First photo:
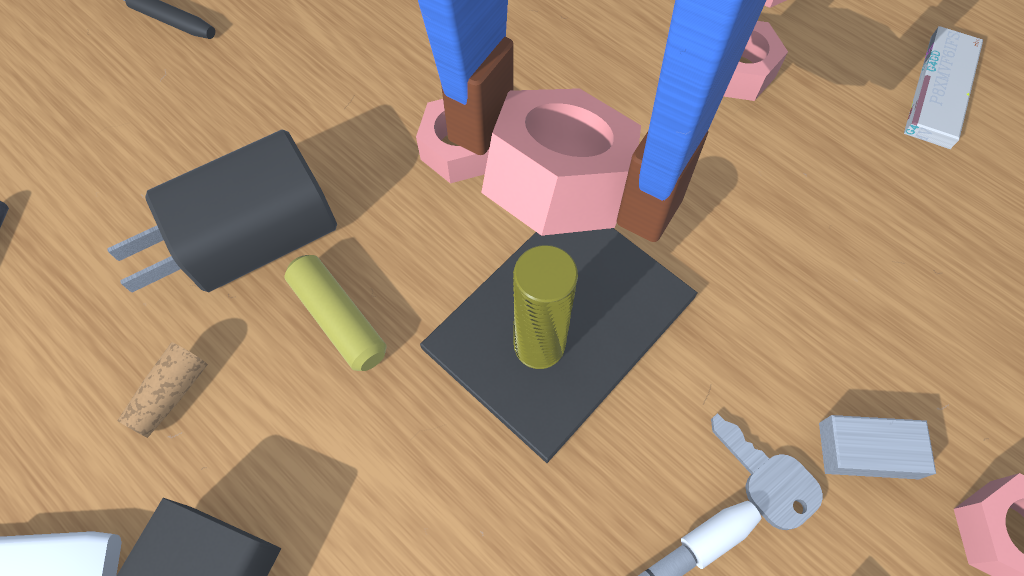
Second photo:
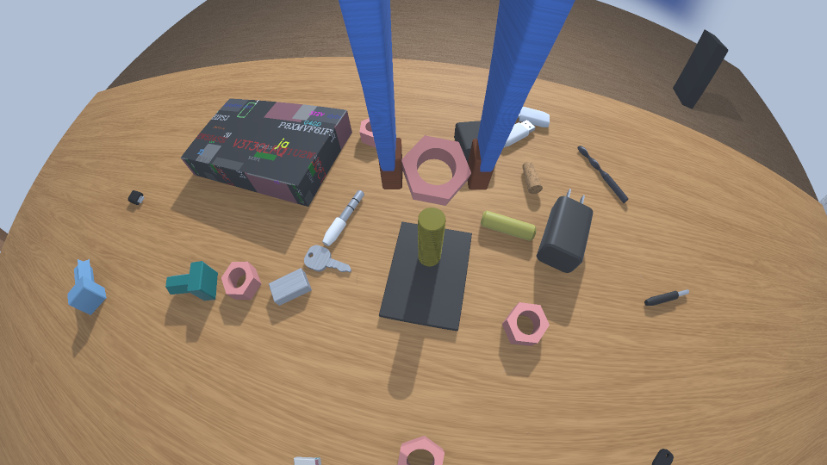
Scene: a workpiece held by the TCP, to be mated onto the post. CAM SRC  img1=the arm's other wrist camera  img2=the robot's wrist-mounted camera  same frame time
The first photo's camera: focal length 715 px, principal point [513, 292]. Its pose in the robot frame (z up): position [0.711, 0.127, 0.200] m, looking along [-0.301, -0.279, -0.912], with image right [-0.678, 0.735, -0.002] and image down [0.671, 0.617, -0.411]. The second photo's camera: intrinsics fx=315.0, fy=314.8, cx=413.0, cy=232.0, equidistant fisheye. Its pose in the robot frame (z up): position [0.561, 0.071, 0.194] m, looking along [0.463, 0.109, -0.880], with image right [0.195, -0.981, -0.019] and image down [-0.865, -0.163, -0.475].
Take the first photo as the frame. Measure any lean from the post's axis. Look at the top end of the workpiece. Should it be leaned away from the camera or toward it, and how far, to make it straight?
Toward the camera, 19.9 degrees

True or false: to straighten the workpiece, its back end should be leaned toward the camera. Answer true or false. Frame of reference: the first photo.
true

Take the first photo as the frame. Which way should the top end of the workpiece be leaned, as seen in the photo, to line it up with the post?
Left

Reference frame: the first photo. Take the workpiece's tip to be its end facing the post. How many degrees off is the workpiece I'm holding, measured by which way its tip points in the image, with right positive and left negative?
-8.2°
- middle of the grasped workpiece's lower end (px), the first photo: [553, 188]
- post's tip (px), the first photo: [545, 272]
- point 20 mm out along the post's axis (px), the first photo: [549, 231]
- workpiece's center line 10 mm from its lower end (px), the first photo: [565, 145]
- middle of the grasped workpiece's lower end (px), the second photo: [434, 175]
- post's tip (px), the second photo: [431, 218]
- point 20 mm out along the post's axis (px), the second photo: [433, 198]
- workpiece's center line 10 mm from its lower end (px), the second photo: [435, 168]
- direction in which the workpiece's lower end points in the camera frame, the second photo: [0.00, 0.12, 0.99]
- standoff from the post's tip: 37.6 mm
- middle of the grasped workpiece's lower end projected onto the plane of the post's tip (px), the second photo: [431, 218]
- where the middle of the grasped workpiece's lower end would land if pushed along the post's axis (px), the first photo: [545, 272]
